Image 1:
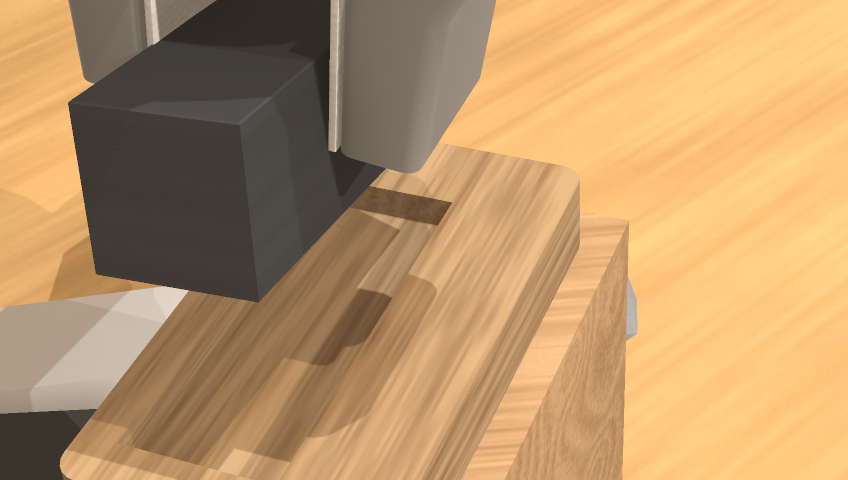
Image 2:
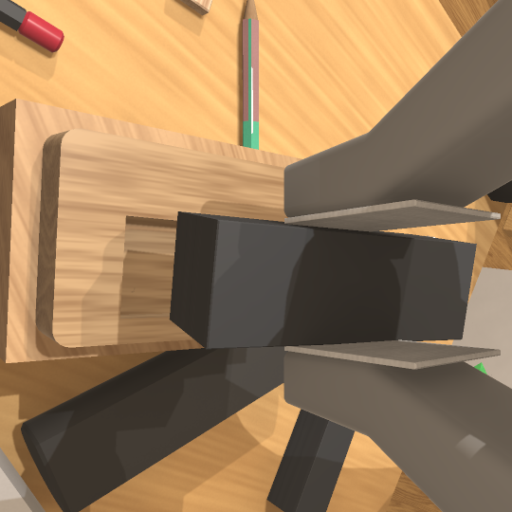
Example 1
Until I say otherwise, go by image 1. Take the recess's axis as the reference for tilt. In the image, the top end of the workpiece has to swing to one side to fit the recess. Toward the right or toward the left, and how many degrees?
Toward the left, 2°
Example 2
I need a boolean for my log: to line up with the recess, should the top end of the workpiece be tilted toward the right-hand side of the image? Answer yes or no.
no
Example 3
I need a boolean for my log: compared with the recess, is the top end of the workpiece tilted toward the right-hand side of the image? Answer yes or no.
yes
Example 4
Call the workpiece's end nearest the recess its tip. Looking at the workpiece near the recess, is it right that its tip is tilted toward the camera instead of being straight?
Yes
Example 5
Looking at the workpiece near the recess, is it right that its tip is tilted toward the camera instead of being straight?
Yes
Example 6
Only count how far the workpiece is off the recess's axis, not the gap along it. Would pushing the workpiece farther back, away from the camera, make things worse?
No
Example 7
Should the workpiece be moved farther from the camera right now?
Yes
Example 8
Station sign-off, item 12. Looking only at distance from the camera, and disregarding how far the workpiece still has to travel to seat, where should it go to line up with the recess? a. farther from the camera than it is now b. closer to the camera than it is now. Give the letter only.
a
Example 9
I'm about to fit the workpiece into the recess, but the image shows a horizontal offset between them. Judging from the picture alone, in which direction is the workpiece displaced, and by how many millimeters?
Right, 1.5 mm.
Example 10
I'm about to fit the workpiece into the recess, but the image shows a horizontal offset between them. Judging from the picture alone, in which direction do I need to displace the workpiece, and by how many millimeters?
Left, 1.5 mm.
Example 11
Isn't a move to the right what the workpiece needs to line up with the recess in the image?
No
